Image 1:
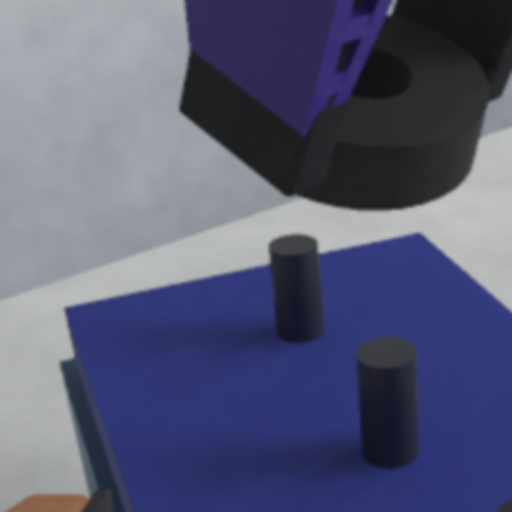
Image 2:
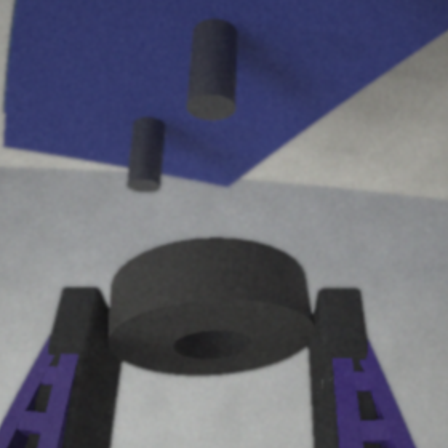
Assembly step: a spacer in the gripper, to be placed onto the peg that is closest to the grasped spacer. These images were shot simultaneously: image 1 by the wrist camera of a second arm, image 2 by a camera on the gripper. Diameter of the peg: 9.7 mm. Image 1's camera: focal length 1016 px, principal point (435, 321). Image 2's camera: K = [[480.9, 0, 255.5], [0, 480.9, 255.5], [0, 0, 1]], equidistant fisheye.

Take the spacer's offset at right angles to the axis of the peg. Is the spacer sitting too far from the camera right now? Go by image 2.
Yes
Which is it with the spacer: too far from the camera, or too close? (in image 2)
Too far from the camera, 3.7 mm.
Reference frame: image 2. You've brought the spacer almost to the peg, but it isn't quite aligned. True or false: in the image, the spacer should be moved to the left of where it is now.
True
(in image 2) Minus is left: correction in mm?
-0.7 mm
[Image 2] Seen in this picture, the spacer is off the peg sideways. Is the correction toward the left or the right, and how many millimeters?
Toward the left, 0.7 mm
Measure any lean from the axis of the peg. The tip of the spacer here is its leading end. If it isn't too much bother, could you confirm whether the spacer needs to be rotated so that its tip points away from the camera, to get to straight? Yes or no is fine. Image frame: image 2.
No
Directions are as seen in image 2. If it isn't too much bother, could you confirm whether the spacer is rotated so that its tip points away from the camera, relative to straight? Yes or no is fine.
Yes
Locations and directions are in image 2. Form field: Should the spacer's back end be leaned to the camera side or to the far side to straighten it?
The back end should be leaned 17° to the far side.
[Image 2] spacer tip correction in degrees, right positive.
4
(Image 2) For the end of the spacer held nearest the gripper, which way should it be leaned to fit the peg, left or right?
left
